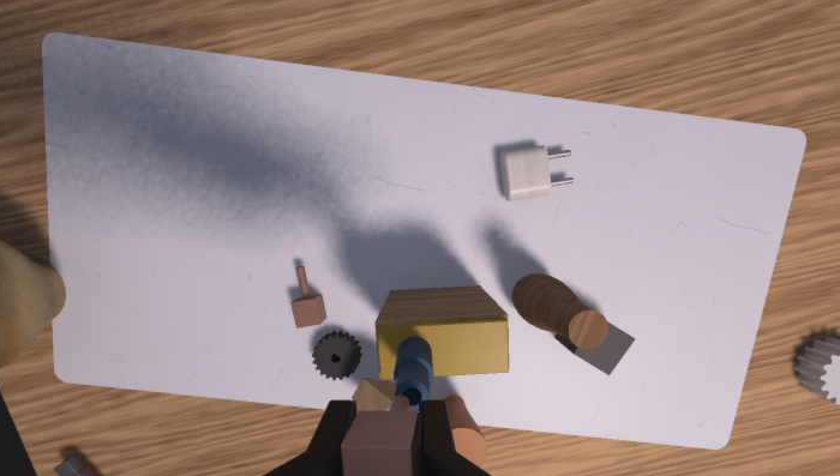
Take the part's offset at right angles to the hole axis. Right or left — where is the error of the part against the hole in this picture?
Left
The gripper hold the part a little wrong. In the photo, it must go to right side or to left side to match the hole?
Right side
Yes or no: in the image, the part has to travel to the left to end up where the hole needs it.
No
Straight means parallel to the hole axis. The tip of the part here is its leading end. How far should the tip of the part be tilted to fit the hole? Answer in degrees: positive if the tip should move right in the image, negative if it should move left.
-5°
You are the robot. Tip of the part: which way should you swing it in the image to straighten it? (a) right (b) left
b
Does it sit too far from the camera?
Yes.
